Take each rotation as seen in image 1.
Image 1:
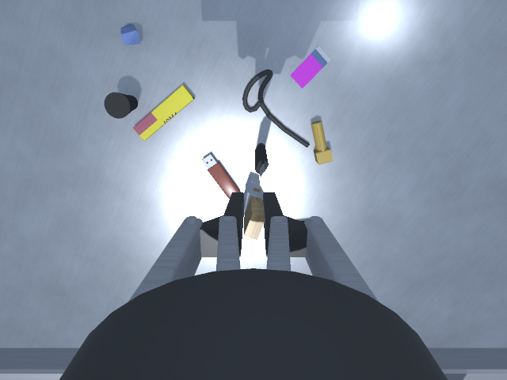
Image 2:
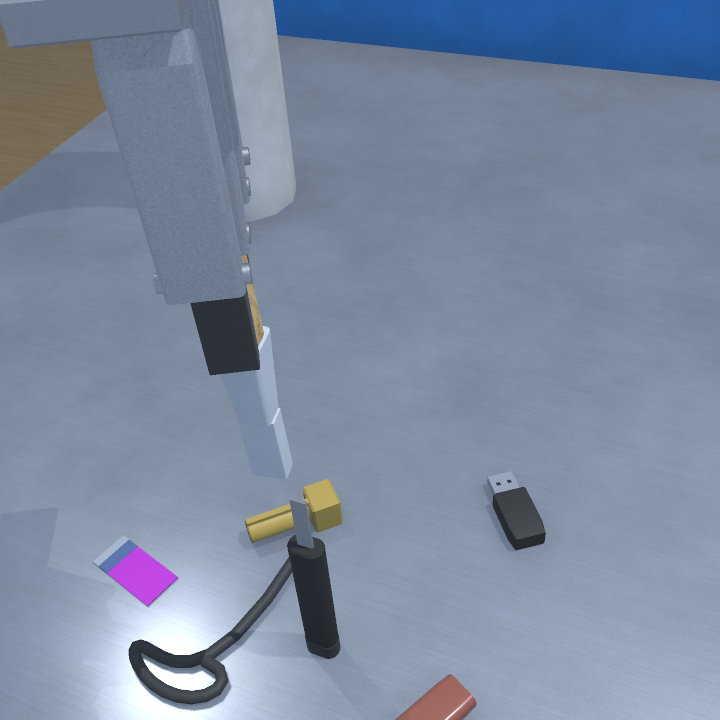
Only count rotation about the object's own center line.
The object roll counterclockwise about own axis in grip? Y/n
no
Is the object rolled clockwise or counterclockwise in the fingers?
clockwise
